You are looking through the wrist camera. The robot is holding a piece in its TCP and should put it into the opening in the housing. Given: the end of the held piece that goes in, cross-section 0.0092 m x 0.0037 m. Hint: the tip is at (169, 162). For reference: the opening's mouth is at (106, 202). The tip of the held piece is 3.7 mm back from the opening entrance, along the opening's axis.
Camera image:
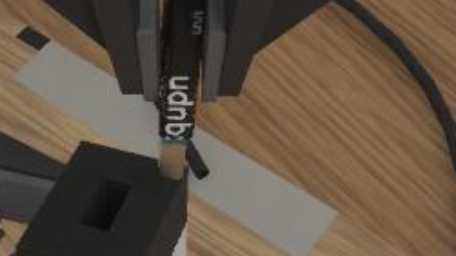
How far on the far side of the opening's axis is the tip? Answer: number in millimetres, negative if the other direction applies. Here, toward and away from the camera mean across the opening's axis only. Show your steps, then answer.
Tip at (169, 162), opening at (106, 202)
Gap along the axis ≈ 3.7 mm
Pushed straight in, it lands at (169, 178)
Its miss has a component of 22.1 px further from the camera
Scale that way ≈ 4.62 px/mm
Offset = 22.1 / 4.62 = 4.8 mm
=> +4.8
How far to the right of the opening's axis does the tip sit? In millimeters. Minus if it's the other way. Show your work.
Tip at (169, 162), opening at (106, 202)
Gap along the axis ≈ 3.7 mm
Pushed straight in, it lands at (169, 178)
Its miss has a component of 63.5 px to the right
Scale that way ≈ 6.4 px/mm
Offset = 63.5 / 6.4 = 9.9 mm
=> +9.9
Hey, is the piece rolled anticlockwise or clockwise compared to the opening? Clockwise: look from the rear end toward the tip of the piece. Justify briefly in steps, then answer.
Across its tip, its midline runs from (160, 162) to (179, 162)
Matched to the opening, that would run from (160, 159) to (178, 164)
So it's rolled about 20° anticlockwise
=> anticlockwise
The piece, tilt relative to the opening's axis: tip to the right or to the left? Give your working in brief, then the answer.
Tip at (169, 162)
30 mm back along its center line: (183, 6)
If it were straight, that would be at (172, 6)
The difference has a component of 11.3 px to the right
At about 7.26 px/mm, that's 11.3 / 7.26 = 1.6 mm
Its rear end leans asin(1.6 / 30) = 3° that way, so its tip points to the left
=> left
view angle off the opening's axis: 43 deg
